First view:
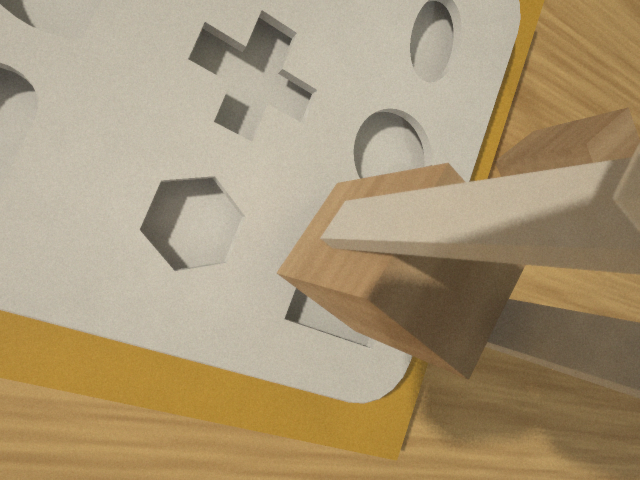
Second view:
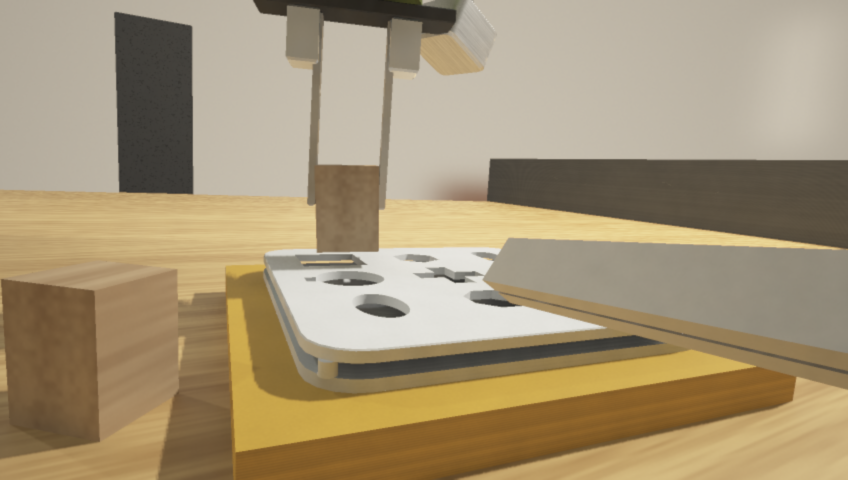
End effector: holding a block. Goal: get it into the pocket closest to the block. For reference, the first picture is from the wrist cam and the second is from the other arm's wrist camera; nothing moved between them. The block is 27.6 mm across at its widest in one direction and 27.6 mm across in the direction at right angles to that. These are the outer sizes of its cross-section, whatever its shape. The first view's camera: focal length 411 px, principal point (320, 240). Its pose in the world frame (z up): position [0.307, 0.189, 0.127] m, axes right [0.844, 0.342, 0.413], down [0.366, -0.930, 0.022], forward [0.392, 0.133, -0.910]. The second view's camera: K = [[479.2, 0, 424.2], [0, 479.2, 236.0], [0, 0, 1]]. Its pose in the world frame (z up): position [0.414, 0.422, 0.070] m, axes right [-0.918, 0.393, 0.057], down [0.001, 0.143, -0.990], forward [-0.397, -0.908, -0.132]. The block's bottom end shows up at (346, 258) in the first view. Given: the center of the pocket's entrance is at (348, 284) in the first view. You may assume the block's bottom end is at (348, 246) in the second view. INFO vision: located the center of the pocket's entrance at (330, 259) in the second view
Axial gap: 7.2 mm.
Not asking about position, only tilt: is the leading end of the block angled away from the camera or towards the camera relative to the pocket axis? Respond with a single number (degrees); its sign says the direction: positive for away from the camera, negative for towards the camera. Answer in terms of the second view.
1
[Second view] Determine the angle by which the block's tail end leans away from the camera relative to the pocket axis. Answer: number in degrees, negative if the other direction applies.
-1
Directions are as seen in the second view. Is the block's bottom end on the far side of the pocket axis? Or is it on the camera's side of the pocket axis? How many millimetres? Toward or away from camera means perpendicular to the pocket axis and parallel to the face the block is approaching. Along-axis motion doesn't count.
Camera's side, 3.8 mm
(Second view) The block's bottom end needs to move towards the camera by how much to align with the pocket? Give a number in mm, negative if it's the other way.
-3.8
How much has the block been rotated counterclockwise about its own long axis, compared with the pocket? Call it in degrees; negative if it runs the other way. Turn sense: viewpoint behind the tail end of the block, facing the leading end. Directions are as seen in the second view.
-14
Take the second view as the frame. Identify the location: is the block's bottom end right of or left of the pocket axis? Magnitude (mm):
Right, 8.4 mm
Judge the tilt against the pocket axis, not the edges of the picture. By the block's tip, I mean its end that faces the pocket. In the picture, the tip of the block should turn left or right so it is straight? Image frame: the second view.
left
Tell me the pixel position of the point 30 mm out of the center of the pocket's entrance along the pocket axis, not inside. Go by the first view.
(415, 301)
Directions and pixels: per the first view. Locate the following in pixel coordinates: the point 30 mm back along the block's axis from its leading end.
(426, 269)
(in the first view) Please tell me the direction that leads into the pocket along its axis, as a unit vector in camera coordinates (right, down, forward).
[-0.41, -0.02, 0.91]
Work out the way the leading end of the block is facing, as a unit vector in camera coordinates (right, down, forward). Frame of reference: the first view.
[-0.46, -0.03, 0.89]
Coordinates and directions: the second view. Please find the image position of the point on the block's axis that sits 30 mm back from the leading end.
(347, 183)
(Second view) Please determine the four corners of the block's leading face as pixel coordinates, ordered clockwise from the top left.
(320, 242), (375, 241), (379, 251), (316, 252)
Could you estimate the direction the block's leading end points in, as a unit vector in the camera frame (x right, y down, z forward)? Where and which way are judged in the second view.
[-0.01, 0.99, 0.16]
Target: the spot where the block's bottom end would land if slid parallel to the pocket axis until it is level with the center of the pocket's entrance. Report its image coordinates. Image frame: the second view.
(347, 261)
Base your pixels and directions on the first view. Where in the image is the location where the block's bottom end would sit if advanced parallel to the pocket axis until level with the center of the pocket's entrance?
(333, 256)
